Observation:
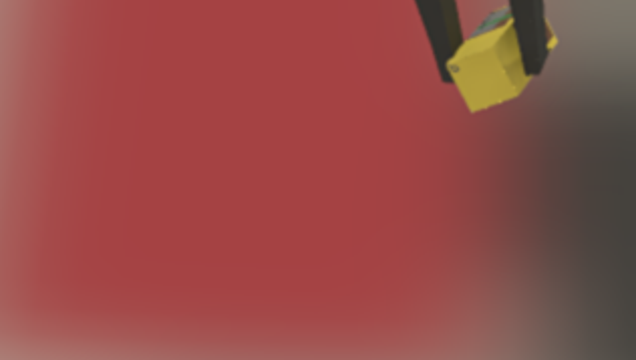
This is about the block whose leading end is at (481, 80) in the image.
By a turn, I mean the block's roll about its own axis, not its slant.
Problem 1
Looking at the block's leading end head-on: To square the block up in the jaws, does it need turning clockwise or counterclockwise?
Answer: clockwise
